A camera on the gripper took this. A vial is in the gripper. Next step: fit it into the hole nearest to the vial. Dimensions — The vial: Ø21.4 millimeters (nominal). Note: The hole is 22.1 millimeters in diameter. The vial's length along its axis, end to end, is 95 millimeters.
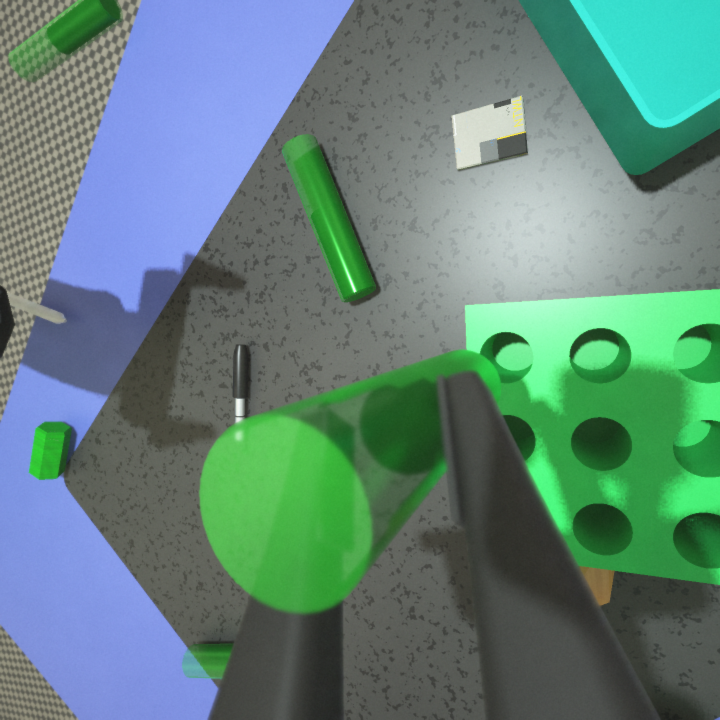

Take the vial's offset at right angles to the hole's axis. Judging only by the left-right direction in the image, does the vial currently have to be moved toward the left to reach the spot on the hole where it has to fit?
No

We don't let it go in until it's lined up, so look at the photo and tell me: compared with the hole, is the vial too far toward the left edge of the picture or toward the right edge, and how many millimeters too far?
Toward the left edge, 4.2 mm

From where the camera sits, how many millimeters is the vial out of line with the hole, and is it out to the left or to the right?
4.2 mm, to the left

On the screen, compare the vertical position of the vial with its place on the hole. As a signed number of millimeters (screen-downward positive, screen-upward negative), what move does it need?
-0.9 mm

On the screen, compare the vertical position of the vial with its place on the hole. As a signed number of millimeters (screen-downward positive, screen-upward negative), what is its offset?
+0.9 mm

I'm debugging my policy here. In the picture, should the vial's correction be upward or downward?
Upward
